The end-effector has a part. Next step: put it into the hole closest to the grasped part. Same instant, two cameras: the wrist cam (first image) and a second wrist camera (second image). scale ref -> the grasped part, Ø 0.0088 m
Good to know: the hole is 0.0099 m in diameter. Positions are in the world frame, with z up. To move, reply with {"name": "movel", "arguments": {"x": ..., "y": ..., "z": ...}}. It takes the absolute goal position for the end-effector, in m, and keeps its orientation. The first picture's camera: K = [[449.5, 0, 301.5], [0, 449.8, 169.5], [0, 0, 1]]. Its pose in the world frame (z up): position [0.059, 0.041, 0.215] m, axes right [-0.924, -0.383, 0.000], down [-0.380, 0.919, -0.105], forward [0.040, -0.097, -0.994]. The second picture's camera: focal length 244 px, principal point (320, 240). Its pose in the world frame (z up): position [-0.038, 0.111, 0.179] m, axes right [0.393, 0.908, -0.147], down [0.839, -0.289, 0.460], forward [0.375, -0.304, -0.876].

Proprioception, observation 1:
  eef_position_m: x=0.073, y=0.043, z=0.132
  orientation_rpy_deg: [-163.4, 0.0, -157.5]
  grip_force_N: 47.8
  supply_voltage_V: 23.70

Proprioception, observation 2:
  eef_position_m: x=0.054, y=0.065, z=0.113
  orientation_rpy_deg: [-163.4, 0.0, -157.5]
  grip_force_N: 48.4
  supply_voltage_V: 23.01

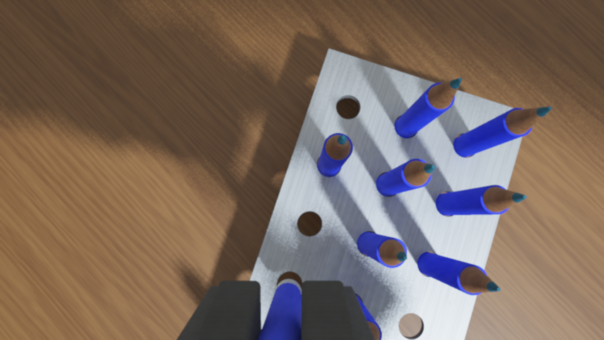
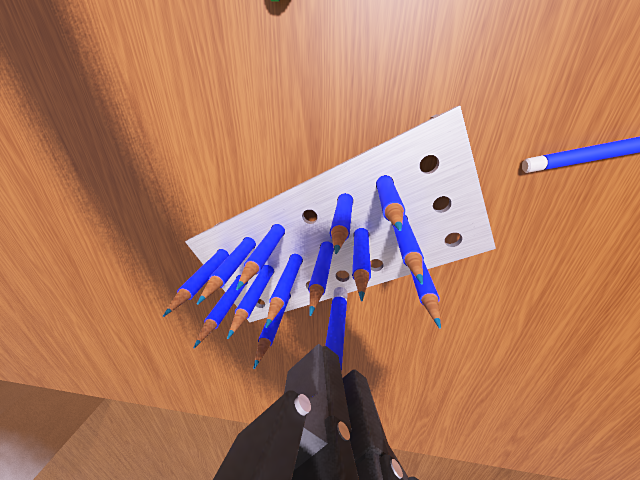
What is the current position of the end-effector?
x=0.054, y=0.065, z=0.113

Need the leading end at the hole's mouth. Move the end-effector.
{"name": "movel", "arguments": {"x": 0.054, "y": 0.065, "z": 0.096}}

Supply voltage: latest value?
23.01 V

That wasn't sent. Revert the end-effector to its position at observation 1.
{"name": "movel", "arguments": {"x": 0.073, "y": 0.043, "z": 0.132}}
